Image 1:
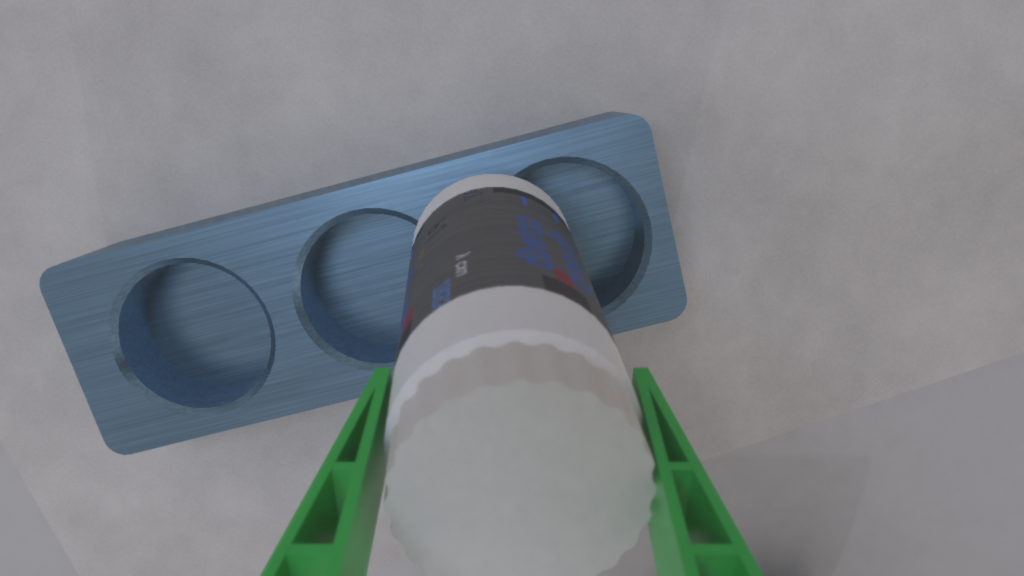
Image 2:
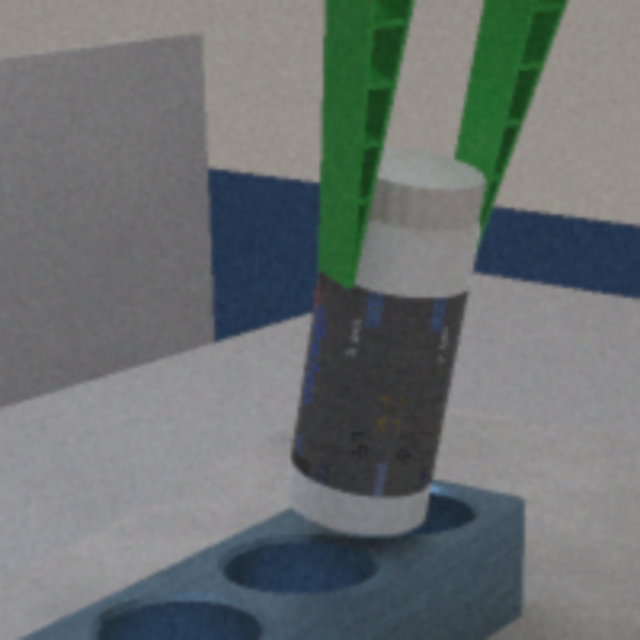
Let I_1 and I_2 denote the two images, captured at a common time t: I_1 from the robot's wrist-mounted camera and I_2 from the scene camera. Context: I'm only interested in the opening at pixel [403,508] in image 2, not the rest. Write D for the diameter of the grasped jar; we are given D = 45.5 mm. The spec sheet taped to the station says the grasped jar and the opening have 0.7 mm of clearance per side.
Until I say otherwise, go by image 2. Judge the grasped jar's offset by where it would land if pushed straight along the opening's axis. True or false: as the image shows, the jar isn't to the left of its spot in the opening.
False
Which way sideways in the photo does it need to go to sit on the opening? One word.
right
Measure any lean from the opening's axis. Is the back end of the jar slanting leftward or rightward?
It slants rightward.
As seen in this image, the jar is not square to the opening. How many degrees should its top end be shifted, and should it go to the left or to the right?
9 degrees, to the left
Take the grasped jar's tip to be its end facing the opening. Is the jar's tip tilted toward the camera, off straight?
No.
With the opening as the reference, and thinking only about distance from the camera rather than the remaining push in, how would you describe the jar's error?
Closer to the camera than the target
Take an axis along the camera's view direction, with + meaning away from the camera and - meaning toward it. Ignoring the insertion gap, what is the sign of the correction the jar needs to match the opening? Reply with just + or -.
+
